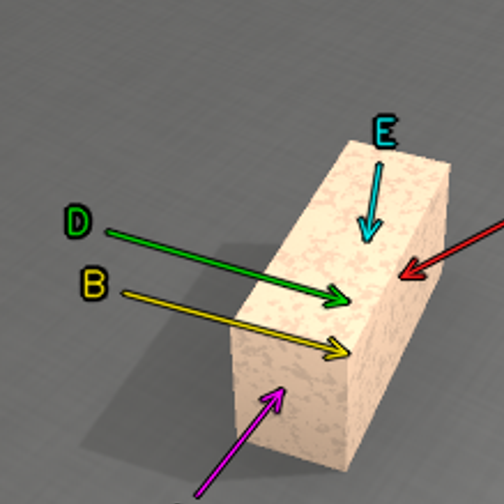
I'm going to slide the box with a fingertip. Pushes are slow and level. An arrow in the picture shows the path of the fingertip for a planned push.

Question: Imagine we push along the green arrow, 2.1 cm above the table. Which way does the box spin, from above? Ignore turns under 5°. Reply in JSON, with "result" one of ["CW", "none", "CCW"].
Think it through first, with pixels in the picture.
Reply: The push goes from (108, 232) to (346, 301).
In the picture, it goes mostly right.
The center of mass is at (348, 295). Projected to the push's height, it's at (348, 286).
The push's line passes below the center of mass.
Pushing right, below the center of mass, turns it counterclockwise.
Answer: {"result": "CCW"}
